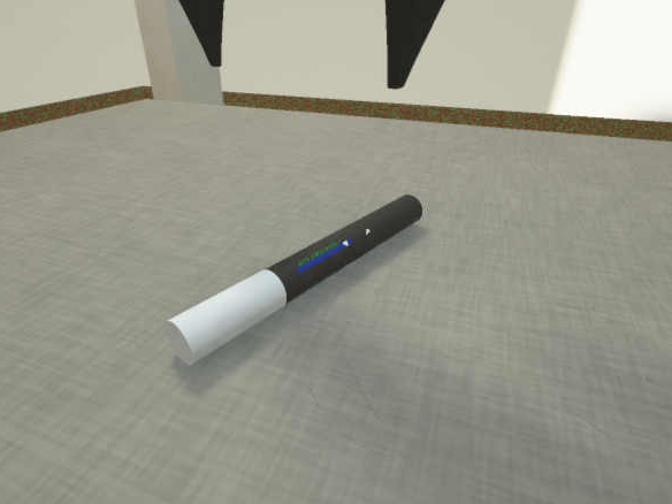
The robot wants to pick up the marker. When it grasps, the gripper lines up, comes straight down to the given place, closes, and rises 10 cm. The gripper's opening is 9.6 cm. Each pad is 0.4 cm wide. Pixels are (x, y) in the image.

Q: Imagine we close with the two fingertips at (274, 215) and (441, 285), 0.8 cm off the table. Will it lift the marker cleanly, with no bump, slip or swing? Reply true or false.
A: true
